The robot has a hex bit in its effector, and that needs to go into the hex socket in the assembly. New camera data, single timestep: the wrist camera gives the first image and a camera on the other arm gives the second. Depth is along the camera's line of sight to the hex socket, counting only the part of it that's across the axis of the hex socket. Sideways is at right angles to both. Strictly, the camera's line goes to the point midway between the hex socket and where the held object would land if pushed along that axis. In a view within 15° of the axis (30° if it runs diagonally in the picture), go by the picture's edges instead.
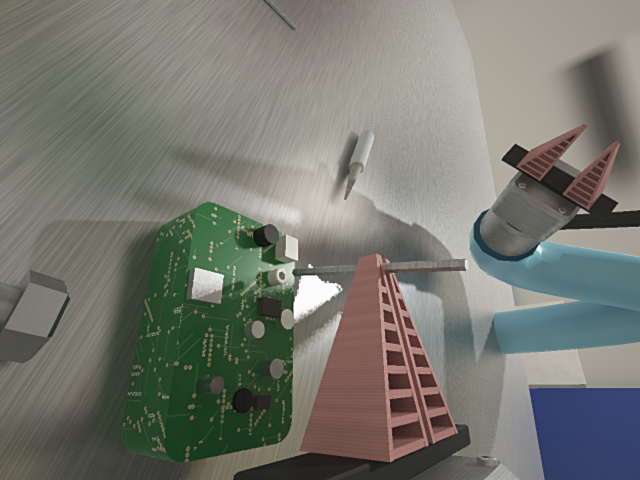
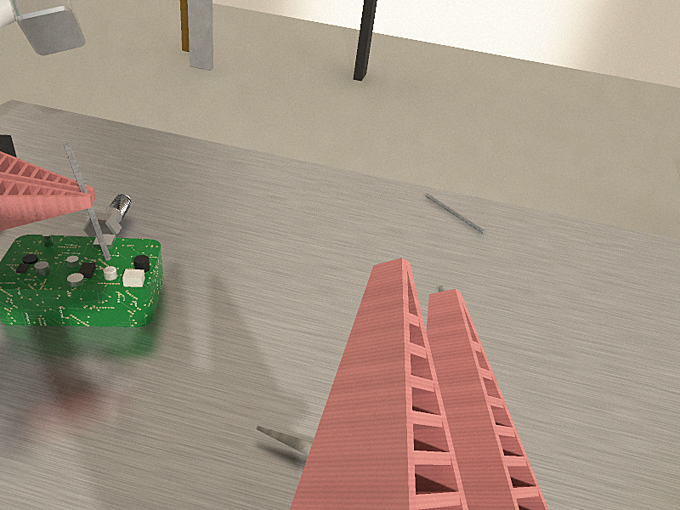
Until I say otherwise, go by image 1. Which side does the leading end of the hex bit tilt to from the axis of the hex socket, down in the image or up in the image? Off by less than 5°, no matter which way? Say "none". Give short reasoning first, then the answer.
Leading end at (294, 272)
50 mm back along its center line: (417, 266)
If it were straight, that would be at (420, 238)
The difference has a component of 25.6 px down in the image
At about 3.49 px/mm, that's 25.6 / 3.49 = 7.3 mm
Its tail end leans asin(7.3 / 50) = 8° that way, so its leading end points up in the image
Answer: up
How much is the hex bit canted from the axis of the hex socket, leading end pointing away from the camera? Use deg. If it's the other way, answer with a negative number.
7
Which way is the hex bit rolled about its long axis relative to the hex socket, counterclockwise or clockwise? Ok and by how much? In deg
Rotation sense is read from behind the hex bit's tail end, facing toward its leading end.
Can't tell exactly from this view: probably between 9° clockwise and 32° counterclockwise. I'd look again from closer, or from another side.
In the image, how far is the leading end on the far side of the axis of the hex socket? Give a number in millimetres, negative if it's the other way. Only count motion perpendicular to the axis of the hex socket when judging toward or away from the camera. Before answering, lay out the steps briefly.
Image 1: leading end at (294, 272), hex socket at (282, 275)
Image 2: leading end at (108, 259), hex socket at (109, 269)
Let g be the gap along the axis, d the offset away from image 1's camera, and s the offset downward in image 1
s ≈ 0.0 mm
In image 1 it looks 4.8 mm out along the axis: 0.74 g + 0.68 d = 4.8
In image 2 it looks 5.3 mm out along the axis: 0.8 g - 0.59 d - 0.06 s = 5.3
Solving: g = 6.6 mm, d = -0.1 mm
Answer: -0.1
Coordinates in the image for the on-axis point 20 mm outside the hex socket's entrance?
(322, 264)
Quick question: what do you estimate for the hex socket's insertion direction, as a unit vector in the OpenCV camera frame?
[-0.79, 0.24, 0.56]
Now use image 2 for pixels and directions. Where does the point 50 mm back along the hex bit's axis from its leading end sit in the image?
(76, 171)
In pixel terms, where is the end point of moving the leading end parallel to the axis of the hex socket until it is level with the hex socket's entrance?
(109, 269)
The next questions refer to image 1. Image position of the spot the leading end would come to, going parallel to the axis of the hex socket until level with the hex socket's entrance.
(282, 275)
